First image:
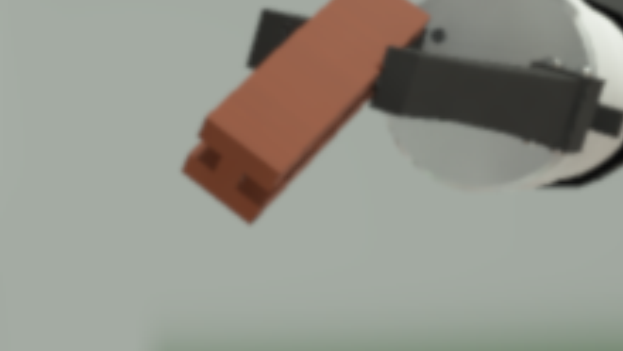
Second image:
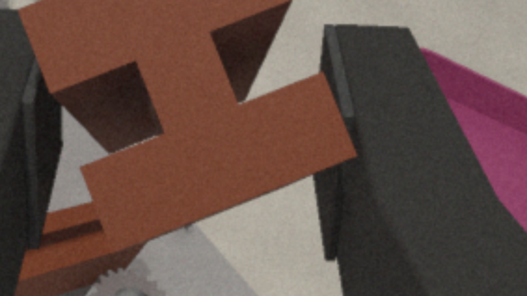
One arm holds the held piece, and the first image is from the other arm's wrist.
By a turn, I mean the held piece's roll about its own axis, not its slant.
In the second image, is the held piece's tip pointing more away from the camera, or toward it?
Away
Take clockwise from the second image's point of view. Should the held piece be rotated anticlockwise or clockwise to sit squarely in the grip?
Clockwise
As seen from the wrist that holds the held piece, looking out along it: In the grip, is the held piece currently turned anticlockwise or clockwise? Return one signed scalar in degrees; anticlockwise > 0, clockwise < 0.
24
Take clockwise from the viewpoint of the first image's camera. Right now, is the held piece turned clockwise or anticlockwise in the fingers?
Clockwise
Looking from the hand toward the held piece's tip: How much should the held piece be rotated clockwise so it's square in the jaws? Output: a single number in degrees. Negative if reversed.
24
